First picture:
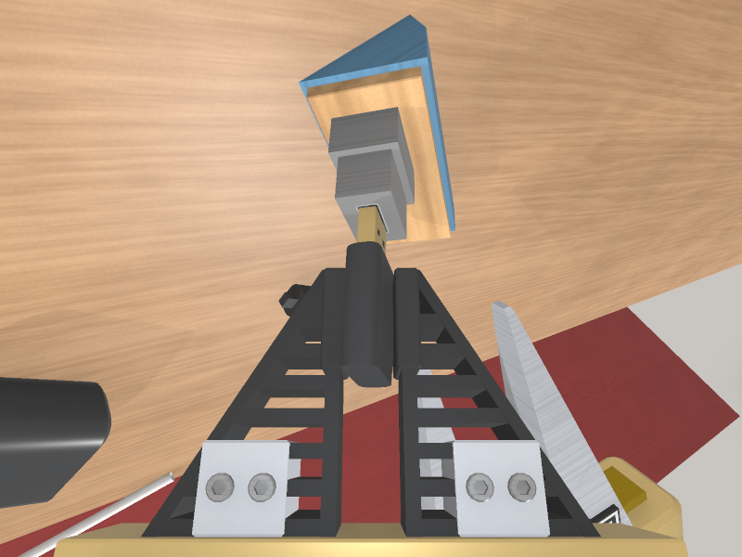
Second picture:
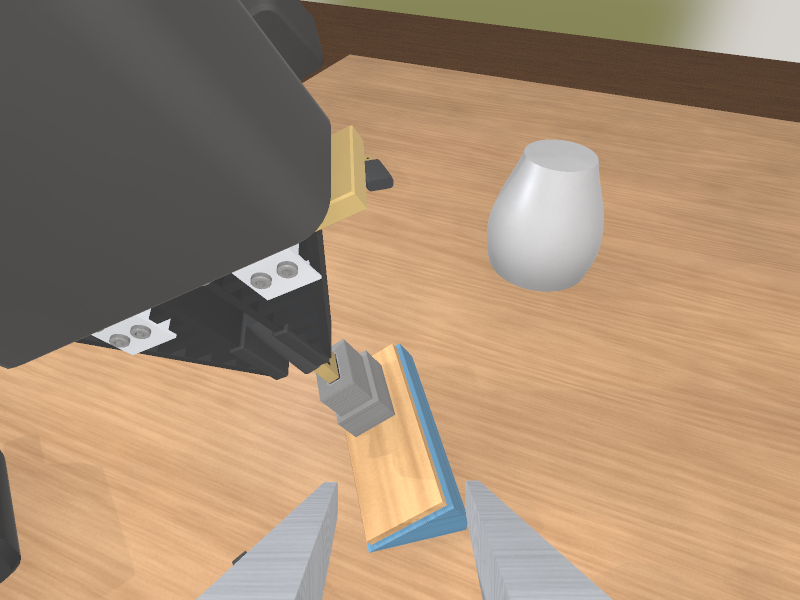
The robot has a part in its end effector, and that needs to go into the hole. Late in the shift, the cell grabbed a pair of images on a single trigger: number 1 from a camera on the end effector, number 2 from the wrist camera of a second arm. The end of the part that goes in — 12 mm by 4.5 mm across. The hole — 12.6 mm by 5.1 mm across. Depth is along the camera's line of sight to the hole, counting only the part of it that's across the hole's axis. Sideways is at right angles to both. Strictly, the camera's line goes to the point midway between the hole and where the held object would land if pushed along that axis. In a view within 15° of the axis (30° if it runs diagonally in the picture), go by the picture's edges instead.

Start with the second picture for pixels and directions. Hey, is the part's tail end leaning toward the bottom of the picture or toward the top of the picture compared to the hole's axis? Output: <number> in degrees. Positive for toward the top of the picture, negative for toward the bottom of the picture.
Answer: 0
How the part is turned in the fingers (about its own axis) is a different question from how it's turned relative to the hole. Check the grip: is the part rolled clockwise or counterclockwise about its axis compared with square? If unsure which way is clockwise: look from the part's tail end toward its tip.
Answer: Counterclockwise
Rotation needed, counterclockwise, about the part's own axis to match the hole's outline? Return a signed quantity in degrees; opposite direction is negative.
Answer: 0
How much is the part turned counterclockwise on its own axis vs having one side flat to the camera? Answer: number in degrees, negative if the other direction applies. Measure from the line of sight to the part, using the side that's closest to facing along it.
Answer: -28
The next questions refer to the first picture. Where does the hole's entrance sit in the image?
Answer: [373, 219]
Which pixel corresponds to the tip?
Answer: [373, 220]
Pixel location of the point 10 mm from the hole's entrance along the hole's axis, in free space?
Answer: [371, 253]
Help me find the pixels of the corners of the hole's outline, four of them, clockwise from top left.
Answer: [356, 206], [377, 204], [387, 232], [369, 234]
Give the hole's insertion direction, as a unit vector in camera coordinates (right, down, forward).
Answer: [0.03, -0.88, 0.47]
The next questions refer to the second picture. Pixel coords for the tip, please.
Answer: [331, 368]
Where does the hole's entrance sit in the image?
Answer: [332, 368]
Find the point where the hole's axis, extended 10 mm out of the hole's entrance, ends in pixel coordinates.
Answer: [315, 354]
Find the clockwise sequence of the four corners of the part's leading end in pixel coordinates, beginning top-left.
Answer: [324, 359], [334, 353], [339, 377], [329, 384]
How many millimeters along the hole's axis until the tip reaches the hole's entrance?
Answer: 0 mm
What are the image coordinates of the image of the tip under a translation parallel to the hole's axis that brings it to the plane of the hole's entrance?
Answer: [332, 368]
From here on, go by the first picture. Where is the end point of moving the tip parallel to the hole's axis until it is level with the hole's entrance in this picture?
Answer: [373, 219]
